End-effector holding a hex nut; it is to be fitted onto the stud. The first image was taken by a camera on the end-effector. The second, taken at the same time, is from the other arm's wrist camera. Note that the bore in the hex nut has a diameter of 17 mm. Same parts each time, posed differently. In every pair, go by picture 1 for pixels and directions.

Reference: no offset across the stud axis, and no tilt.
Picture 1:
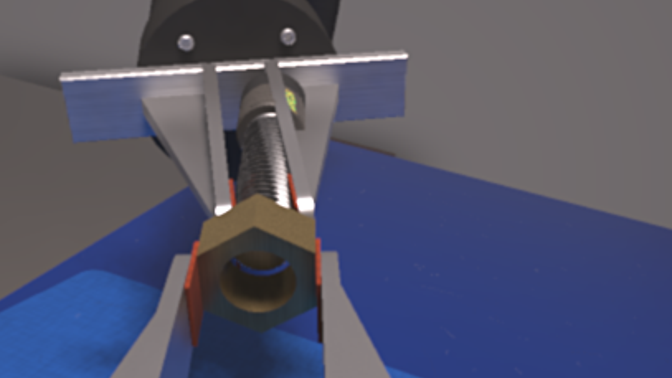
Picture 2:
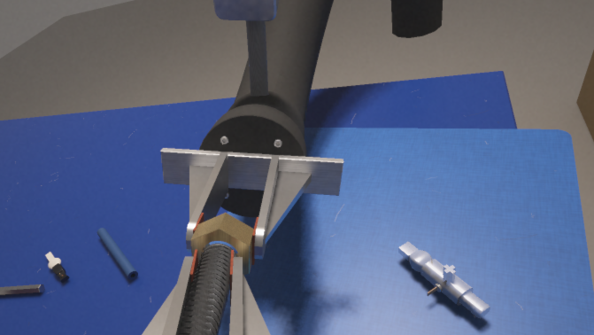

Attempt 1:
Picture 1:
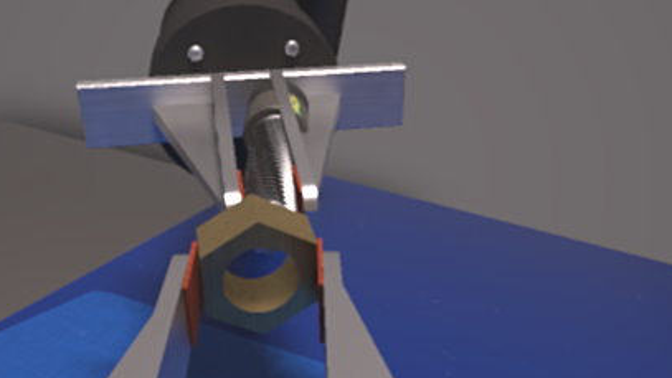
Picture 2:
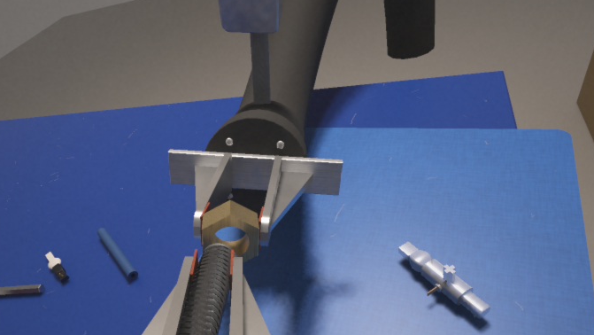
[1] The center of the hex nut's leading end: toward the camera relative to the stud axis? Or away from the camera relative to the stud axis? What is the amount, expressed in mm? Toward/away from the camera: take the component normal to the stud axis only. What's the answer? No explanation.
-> 0.5 mm toward
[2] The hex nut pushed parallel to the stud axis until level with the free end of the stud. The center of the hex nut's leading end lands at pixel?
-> [256, 225]

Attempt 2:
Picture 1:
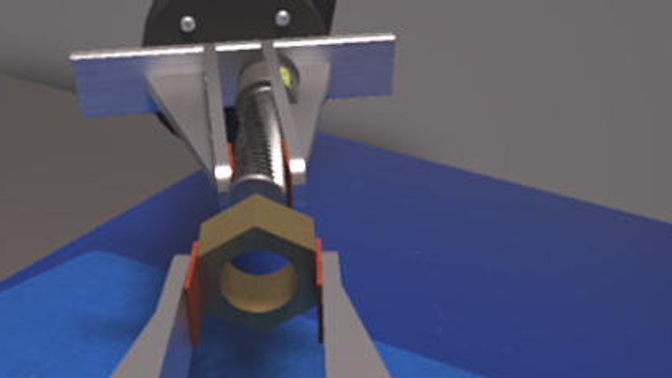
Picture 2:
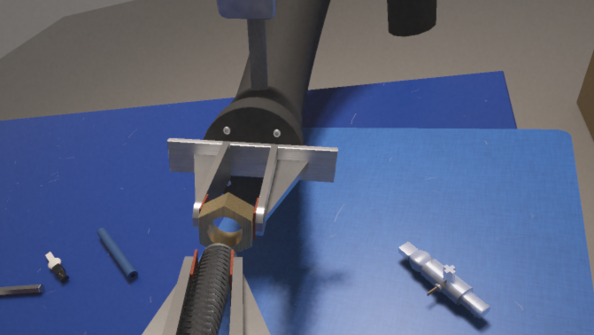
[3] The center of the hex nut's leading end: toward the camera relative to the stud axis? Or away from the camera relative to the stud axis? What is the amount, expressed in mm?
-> 0.2 mm toward
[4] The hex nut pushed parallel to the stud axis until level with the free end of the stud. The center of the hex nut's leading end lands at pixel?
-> [263, 201]

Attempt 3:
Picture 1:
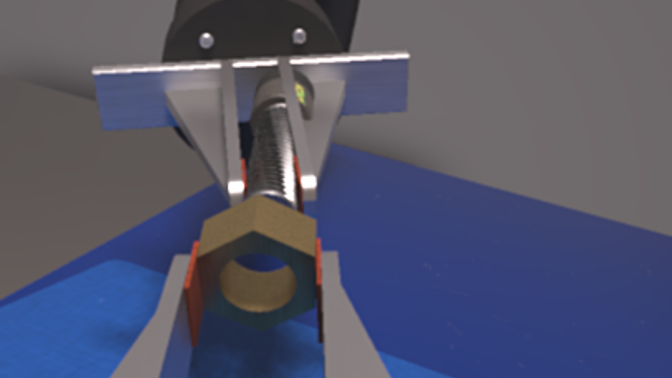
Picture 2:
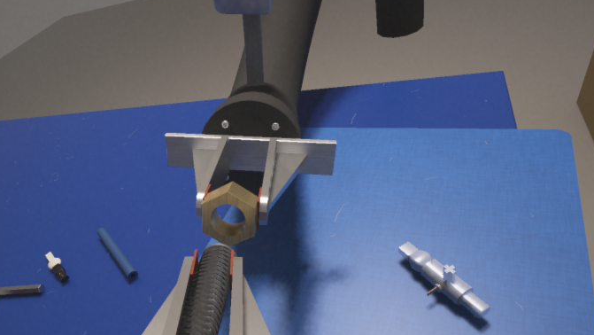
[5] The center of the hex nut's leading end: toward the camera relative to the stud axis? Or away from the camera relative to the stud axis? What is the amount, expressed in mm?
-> 5.9 mm toward
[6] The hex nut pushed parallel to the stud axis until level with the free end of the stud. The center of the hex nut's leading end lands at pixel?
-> [269, 197]

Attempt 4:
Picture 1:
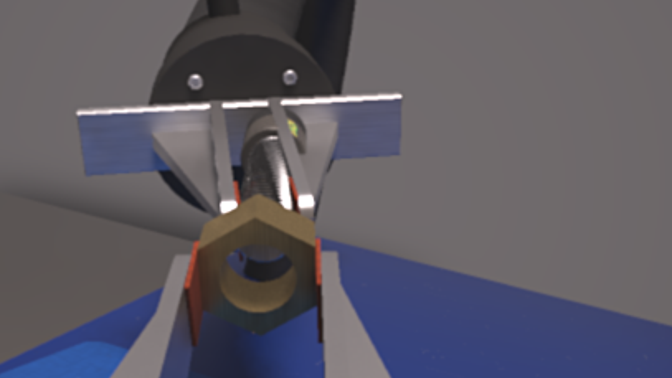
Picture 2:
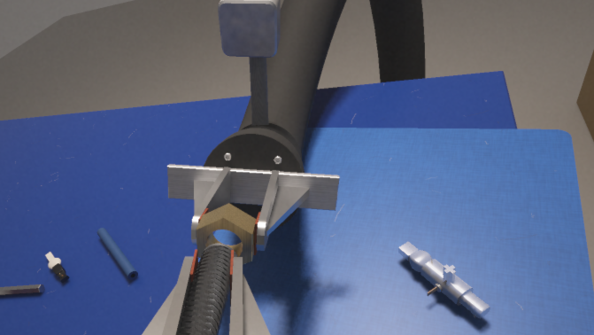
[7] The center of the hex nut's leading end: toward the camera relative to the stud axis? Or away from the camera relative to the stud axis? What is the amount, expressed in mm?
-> 0.1 mm toward
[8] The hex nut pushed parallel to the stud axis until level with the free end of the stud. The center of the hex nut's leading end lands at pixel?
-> [263, 234]

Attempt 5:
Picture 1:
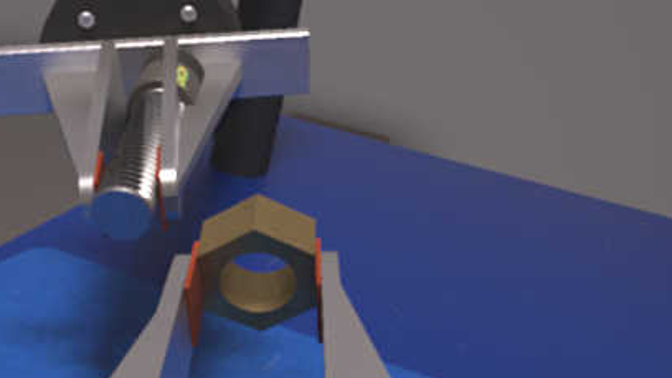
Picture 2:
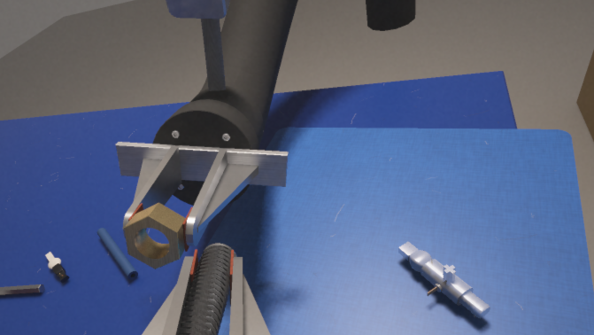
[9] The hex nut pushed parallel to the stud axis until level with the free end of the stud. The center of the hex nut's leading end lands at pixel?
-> [263, 221]
